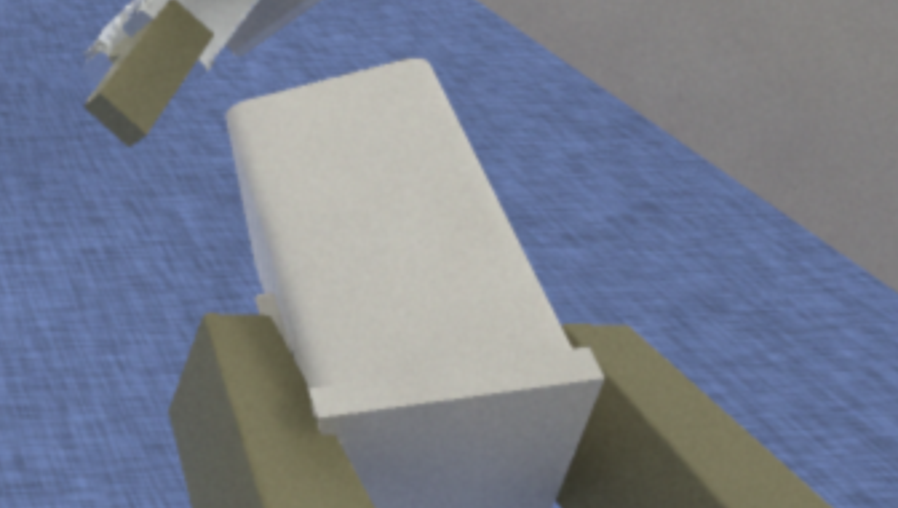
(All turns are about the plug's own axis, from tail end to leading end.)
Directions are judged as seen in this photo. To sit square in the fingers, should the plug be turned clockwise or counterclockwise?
Clockwise

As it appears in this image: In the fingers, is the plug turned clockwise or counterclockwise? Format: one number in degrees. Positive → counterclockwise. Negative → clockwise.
+27

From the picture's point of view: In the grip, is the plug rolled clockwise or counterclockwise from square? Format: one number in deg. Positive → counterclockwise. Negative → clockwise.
+27
